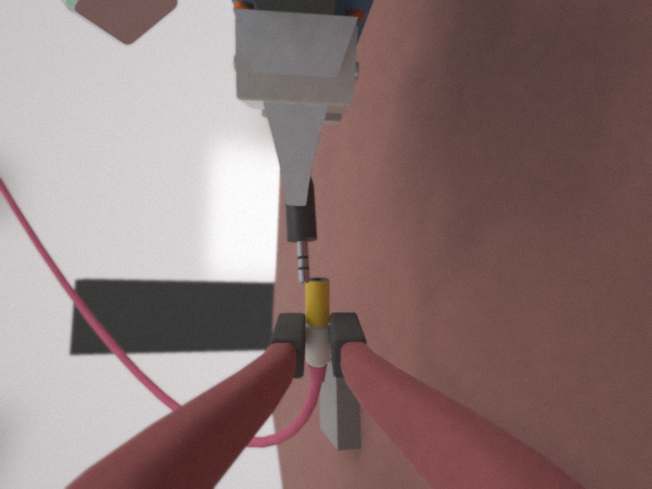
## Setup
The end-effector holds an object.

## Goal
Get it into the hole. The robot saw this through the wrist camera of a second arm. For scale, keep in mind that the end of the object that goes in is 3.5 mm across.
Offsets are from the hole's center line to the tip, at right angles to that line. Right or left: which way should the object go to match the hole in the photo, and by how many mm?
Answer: Right, 4.3 mm
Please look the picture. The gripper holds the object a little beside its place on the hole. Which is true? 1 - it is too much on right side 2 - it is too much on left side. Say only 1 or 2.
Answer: 2
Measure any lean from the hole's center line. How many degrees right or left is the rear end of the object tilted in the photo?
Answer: 3.1° left.
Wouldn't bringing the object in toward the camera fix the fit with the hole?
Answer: No
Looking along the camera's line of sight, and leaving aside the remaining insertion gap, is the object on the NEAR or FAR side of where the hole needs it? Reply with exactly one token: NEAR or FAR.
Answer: NEAR
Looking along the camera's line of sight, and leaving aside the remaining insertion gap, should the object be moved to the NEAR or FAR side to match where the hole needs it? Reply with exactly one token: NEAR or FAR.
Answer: FAR
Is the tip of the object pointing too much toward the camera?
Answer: Yes
